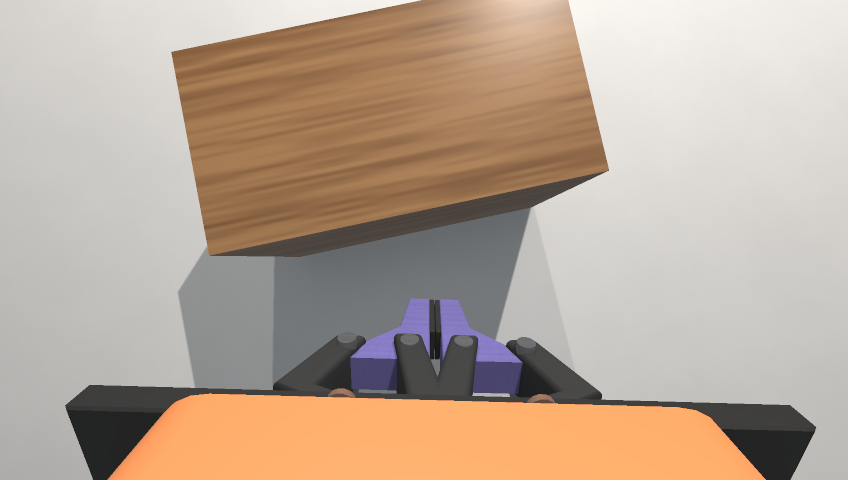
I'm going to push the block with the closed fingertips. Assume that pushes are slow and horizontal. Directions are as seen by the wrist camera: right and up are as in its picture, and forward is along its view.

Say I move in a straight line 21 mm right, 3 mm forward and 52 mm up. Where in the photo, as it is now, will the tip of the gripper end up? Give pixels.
(499, 148)

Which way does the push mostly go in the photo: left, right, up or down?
up

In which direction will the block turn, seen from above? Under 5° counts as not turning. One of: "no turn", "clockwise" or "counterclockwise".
counterclockwise

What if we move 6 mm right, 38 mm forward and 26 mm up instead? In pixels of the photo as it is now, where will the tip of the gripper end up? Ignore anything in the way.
(446, 231)

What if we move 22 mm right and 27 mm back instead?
(527, 333)

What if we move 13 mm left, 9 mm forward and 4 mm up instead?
(393, 293)

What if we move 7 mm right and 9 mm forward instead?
(453, 307)
